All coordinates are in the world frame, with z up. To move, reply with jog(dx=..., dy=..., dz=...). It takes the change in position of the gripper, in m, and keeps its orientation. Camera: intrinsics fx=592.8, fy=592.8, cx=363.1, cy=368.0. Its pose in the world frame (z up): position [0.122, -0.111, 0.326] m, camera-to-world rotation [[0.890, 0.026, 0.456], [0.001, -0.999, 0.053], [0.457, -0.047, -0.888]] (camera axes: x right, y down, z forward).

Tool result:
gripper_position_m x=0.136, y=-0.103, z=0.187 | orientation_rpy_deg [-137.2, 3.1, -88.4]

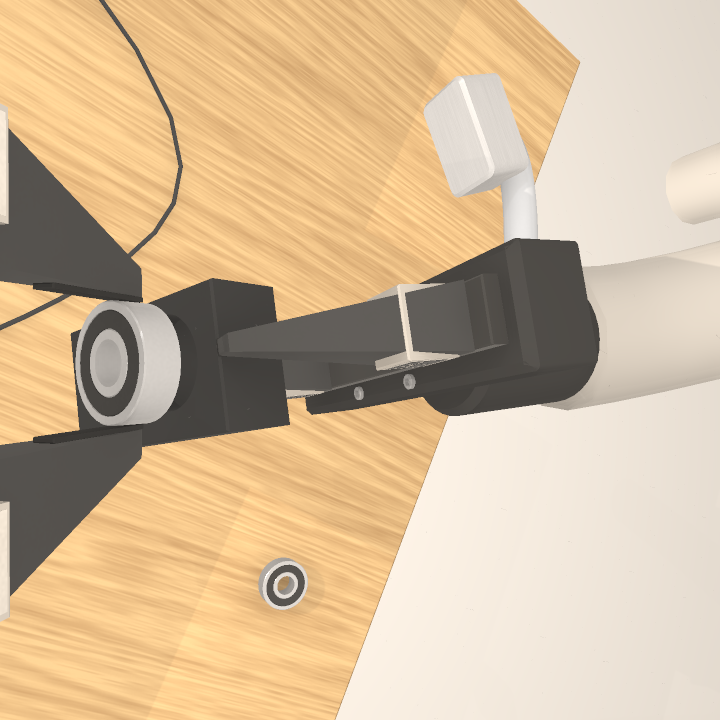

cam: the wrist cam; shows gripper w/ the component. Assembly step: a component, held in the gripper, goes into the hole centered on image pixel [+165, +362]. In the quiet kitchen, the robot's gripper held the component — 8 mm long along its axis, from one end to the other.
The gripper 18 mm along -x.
jog(dx=-0.018, dy=0.000, dz=0.000)
